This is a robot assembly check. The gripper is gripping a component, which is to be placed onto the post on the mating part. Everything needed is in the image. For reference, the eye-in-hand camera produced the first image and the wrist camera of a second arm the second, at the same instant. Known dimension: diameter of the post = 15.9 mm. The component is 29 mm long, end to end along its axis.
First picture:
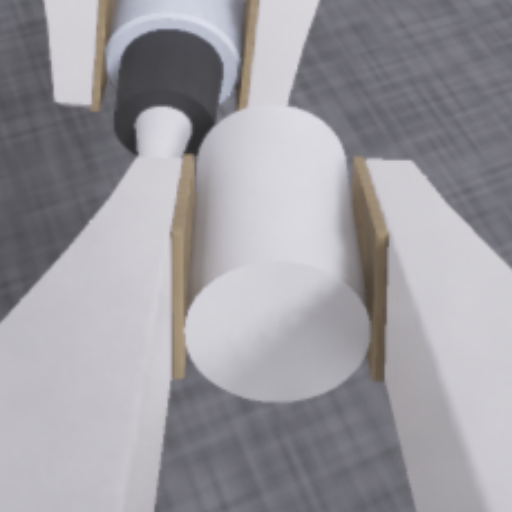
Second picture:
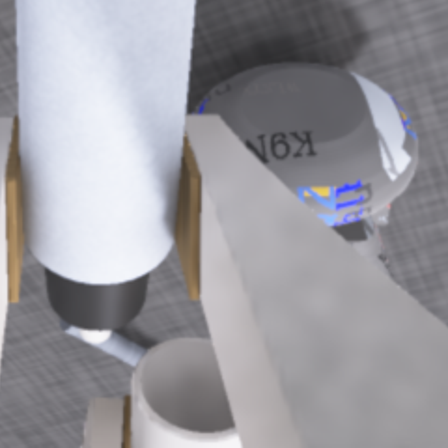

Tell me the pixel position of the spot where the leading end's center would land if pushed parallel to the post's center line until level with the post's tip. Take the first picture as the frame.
(271, 147)
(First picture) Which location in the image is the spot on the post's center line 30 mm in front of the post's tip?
(129, 373)
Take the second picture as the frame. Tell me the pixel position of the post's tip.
(95, 328)
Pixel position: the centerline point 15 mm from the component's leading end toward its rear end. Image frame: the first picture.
(274, 245)
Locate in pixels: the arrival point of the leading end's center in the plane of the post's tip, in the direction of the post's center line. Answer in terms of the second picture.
(200, 368)
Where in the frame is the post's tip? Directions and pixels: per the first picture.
(157, 171)
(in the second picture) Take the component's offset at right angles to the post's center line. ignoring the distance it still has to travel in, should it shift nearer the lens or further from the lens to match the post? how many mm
further from the lens, 4.4 mm
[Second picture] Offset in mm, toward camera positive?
4.4 mm
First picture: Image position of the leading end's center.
(271, 166)
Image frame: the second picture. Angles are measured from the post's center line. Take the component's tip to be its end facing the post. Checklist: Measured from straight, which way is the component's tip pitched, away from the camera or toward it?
The tip is pitched 10.3° away from the camera.
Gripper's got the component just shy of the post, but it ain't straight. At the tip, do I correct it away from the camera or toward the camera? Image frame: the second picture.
Toward
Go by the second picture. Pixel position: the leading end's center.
(198, 384)
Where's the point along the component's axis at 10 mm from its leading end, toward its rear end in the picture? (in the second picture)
(195, 439)
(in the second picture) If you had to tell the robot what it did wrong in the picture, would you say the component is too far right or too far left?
I'd say it's too far right.
